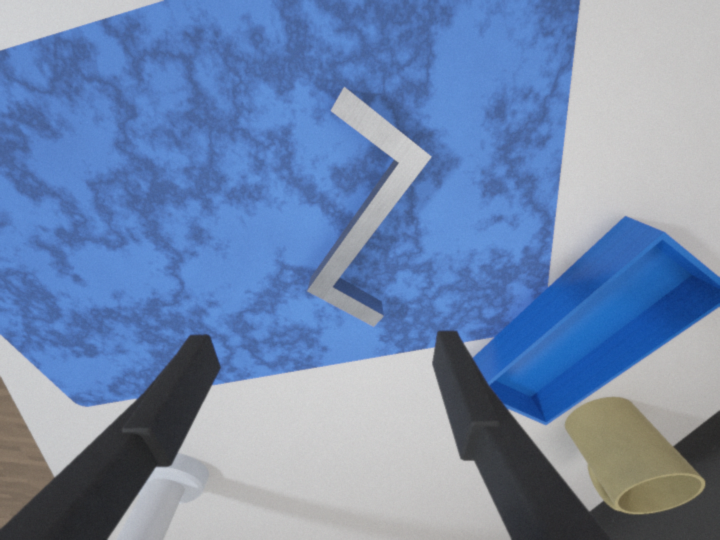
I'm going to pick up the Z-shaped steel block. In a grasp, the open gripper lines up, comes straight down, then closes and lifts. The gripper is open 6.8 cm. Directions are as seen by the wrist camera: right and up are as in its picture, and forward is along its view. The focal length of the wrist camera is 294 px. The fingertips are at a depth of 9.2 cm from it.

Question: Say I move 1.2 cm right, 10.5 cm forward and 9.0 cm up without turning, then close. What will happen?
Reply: A finger hits the Z-shaped steel block on the way in.

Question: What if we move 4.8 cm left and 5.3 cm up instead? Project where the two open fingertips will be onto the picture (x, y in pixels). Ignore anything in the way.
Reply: (62, 181) and (281, 179)

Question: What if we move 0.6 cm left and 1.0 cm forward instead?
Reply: (213, 343) and (409, 340)
